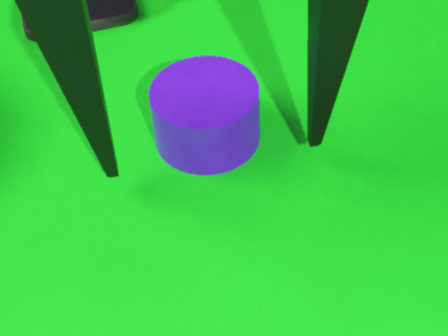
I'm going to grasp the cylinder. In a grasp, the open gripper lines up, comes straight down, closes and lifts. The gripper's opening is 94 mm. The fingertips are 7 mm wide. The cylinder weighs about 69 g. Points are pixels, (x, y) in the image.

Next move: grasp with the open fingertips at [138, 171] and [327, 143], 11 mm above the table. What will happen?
A finger catches its edge, and pushes it aside.
